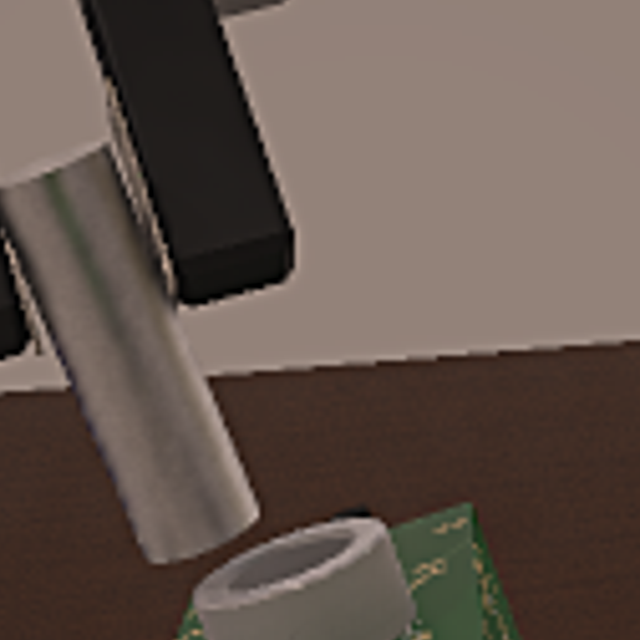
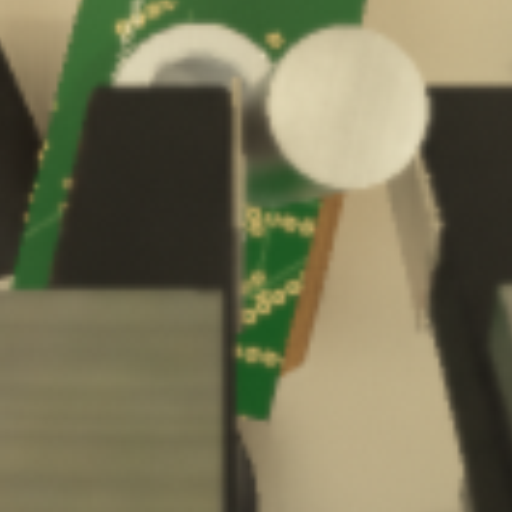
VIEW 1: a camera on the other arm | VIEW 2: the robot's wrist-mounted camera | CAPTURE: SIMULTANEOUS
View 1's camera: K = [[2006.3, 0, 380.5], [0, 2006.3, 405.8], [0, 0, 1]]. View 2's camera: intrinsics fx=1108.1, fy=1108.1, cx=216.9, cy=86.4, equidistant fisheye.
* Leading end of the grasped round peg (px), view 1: (201, 532)
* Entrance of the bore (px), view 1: (287, 559)
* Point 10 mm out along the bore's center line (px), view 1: (255, 475)
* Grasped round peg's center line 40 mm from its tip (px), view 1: (60, 198)
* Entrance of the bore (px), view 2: (198, 112)
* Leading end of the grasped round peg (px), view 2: (263, 152)
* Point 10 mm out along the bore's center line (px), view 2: (205, 109)
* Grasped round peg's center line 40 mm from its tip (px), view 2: (338, 112)
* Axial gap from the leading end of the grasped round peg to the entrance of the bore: 5.3 mm
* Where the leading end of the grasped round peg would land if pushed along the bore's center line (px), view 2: (257, 152)
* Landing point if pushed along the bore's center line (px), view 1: (218, 575)
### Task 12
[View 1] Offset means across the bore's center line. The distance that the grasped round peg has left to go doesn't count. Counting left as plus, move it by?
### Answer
-7.7 mm
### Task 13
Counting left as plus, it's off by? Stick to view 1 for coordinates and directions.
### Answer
7.7 mm
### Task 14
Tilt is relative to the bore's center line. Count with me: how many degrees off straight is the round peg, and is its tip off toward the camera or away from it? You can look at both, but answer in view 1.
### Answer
5 degrees, away from the camera.
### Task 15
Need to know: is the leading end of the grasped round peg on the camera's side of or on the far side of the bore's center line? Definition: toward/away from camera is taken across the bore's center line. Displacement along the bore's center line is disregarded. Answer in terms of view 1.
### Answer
Far side
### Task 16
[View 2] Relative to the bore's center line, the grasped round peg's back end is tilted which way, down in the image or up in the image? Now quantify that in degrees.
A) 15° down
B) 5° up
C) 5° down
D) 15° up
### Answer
B
